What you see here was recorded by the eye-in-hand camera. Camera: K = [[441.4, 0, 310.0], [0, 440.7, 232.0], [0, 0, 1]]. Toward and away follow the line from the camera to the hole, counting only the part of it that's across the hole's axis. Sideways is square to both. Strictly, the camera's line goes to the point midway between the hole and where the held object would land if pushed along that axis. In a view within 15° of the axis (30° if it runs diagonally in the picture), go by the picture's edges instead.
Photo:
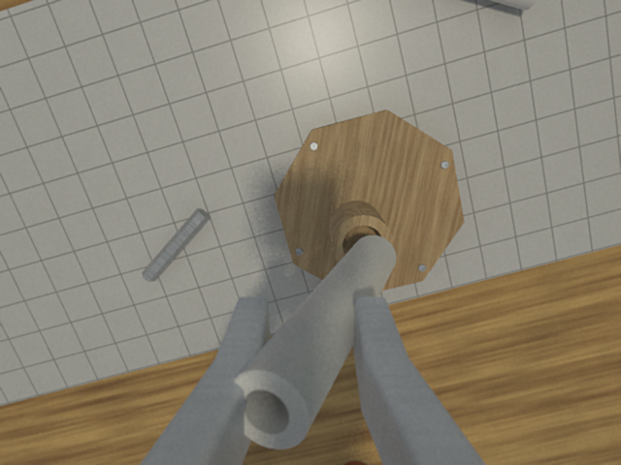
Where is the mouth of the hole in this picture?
[362, 245]

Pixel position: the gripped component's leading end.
[373, 256]

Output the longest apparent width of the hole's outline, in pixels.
41 px

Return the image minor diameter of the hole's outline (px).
38 px

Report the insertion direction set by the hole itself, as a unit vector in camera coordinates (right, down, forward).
[0.00, -0.27, 0.96]

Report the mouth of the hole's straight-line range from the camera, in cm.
22.8 cm

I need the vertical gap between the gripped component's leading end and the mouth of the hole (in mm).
26.1 mm

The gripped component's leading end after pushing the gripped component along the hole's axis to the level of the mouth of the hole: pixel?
[366, 240]

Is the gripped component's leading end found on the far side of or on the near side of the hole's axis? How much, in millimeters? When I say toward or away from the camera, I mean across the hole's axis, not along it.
Near side, 1.5 mm

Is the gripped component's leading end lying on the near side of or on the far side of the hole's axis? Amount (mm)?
Near side, 1.5 mm

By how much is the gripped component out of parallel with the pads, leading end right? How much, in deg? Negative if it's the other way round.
20

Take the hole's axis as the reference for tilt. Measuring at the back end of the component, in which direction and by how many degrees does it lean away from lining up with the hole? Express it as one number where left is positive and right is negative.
+19°
